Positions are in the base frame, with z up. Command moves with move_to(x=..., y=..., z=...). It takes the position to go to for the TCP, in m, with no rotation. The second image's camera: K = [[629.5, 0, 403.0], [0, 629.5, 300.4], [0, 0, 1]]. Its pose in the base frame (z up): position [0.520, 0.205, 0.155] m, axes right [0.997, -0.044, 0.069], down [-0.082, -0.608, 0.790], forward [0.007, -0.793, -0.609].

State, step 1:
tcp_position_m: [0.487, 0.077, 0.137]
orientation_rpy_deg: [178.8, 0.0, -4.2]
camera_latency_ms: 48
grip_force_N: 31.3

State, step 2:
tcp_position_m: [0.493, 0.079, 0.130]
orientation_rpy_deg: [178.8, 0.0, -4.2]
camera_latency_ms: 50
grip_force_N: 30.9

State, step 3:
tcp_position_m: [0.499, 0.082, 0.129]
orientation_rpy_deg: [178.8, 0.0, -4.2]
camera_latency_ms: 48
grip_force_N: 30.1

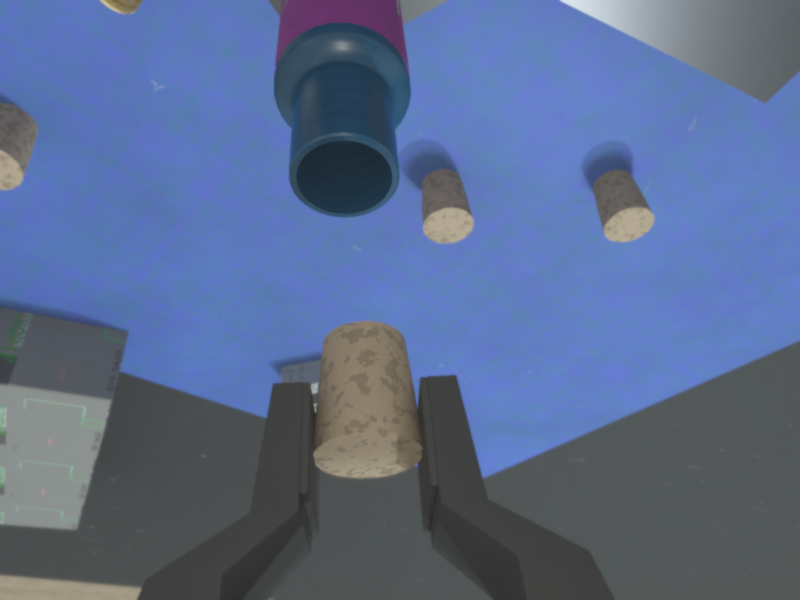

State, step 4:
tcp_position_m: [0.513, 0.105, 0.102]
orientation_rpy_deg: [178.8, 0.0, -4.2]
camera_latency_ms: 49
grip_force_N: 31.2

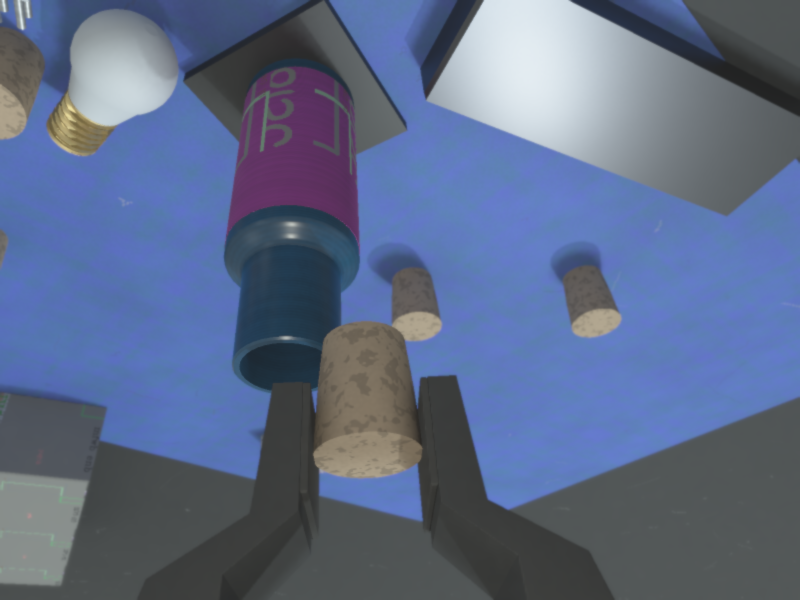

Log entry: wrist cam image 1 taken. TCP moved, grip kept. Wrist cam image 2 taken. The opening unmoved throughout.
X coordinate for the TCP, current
0.513 m
